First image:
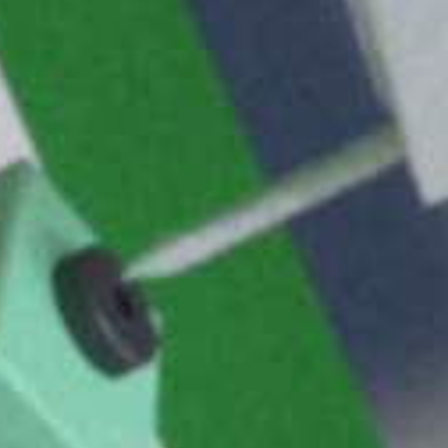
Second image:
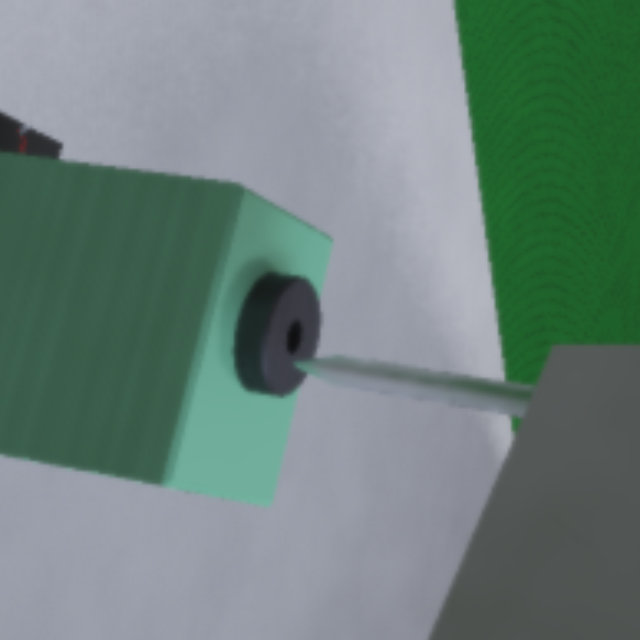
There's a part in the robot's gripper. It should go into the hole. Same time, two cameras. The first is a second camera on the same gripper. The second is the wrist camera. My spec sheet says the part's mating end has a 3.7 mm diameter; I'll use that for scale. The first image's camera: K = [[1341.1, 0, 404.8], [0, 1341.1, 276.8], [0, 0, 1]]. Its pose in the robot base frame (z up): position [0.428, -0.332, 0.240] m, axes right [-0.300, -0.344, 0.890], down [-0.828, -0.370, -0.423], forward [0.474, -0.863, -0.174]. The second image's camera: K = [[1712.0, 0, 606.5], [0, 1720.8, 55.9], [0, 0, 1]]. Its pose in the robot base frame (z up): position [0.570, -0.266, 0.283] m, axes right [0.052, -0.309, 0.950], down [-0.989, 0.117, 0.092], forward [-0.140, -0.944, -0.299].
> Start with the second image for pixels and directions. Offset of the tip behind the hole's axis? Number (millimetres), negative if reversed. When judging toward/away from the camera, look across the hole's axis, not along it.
-5.2
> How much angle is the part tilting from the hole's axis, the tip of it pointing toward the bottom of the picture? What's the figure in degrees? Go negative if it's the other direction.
0
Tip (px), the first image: [122, 278]
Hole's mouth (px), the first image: [123, 302]
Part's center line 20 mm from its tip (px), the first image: [289, 195]
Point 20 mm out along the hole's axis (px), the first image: [282, 224]
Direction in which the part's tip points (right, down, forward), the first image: [-0.89, 0.42, 0.17]
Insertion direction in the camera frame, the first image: [-0.89, 0.42, 0.17]
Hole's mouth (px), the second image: [294, 336]
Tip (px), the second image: [295, 363]
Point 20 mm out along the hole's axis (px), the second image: [444, 360]
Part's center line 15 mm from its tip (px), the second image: [410, 382]
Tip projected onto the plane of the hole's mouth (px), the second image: [270, 359]
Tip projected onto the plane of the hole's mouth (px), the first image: [95, 291]
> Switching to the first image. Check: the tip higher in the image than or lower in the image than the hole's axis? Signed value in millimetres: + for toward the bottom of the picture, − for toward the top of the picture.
-2.4
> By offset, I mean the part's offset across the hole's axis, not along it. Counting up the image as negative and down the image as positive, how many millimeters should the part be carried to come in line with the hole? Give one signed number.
+2.4 mm
